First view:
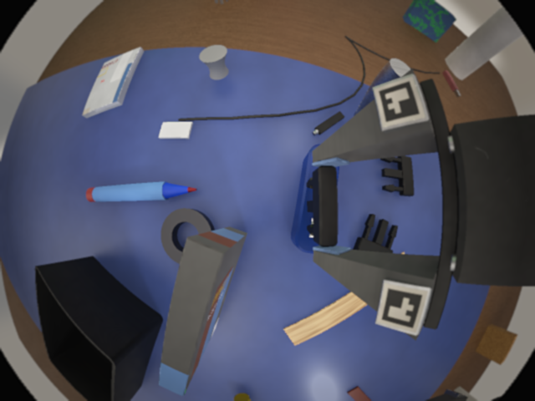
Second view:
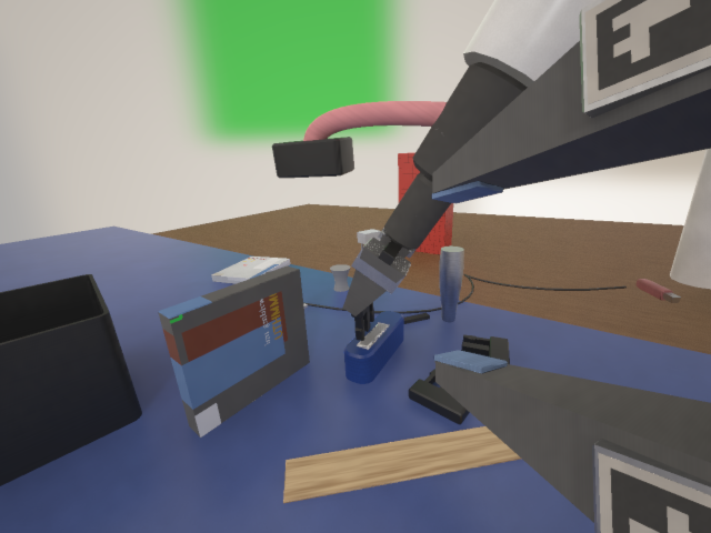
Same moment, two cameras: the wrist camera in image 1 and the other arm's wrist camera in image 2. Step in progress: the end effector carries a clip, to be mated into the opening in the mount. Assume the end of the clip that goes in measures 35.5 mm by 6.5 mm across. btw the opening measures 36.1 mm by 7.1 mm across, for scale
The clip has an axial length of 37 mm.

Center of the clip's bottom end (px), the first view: (311,206)
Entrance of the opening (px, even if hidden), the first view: (321,209)
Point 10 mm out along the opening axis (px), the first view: (326,208)
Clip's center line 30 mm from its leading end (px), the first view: (325,206)
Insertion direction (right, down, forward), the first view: [-0.01, 0.09, 1.00]
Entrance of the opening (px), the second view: (373,334)
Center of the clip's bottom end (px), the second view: (365,329)
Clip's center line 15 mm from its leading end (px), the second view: (364,313)
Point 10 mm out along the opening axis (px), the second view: (373,323)
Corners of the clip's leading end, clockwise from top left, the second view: (367,319), (374,319), (363,340), (355,339)
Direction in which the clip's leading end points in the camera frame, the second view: [0.07, 0.93, 0.37]
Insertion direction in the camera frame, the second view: [0.04, 0.95, 0.32]
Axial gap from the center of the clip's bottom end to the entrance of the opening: 2.0 mm
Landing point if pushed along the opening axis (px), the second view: (365,331)
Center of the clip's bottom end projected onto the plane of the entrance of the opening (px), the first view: (310,206)
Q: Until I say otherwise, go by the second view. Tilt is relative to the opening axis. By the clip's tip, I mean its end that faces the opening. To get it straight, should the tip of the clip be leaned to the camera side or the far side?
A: Lean it 2.9° to the camera side.
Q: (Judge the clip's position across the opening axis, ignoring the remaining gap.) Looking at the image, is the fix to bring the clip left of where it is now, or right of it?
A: The fix is to bring it right.
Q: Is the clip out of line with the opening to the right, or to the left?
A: left
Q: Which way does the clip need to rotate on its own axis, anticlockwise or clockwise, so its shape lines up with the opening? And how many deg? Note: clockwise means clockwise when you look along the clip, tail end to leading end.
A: Clockwise, 11.2 degrees
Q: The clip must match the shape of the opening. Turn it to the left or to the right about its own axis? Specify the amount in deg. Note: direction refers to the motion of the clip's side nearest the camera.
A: Left, 11.2 degrees
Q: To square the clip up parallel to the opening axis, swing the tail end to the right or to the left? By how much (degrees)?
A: Right, 1.4 degrees
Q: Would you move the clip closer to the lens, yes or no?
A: Yes
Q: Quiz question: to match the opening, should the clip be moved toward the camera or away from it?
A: Toward it
